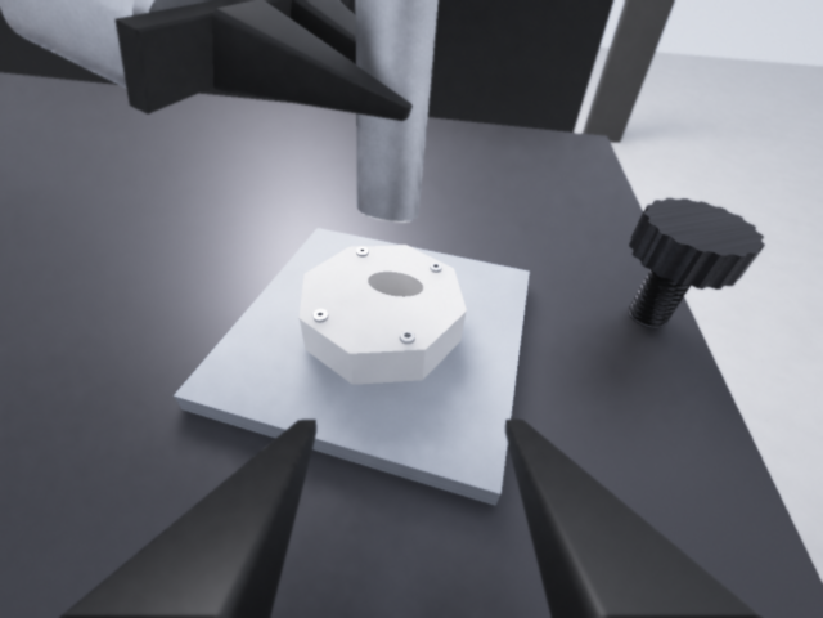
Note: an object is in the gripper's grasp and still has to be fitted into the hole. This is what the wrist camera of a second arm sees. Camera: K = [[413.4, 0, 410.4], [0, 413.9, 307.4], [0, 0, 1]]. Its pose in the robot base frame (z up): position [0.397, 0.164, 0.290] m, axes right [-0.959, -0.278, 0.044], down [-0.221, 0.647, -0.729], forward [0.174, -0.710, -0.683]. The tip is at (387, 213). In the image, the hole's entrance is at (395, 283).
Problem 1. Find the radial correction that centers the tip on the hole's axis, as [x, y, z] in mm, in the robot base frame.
[-3.6, -1.2, 0.0]

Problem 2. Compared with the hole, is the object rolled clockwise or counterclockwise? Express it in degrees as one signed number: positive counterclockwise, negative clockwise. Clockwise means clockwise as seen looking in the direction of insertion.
-2

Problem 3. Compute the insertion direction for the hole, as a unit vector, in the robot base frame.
[0.00, 0.00, -1.00]

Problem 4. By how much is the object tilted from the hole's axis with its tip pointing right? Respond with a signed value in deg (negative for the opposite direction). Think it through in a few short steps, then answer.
Tip at (387, 213)
50 mm back along its center line: (393, 67)
If it were straight, that would be at (388, 70)
The difference has a component of 4.8 px right
At about 3.19 px/mm, that's 4.8 / 3.19 = 1.5 mm
Its back end leans asin(1.5 / 50) = 2° that way, so its tip points left
Answer: -2

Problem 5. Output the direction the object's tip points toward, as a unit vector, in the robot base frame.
[0.00, 0.10, -0.99]

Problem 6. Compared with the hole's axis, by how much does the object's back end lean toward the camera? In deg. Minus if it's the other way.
-6

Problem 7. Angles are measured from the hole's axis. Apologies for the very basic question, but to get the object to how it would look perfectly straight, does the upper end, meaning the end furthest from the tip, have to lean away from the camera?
No

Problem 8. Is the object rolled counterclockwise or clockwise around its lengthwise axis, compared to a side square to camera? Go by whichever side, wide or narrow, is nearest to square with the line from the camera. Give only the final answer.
Clockwise

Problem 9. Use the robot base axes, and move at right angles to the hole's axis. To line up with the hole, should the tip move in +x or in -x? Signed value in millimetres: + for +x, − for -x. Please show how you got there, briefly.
Move right ≈ 3.8 mm, along [-0.95, -0.30, 0.00]
Move away from the camera ≈ 0.0 mm, along [0.30, -0.95, 0.00]
x: 3.8 × -0.95 + 0.0 × 0.3 = -3.6 mm
Answer: -3.6

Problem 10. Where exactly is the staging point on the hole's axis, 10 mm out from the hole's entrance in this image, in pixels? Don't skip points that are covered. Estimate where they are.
(396, 265)

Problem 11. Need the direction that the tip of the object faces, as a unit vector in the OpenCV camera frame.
[-0.07, 0.79, 0.61]

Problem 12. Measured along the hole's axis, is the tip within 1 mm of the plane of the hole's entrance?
No

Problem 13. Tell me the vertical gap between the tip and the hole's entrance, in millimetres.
35.5 mm

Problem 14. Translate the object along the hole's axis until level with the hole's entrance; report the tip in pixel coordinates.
(387, 283)
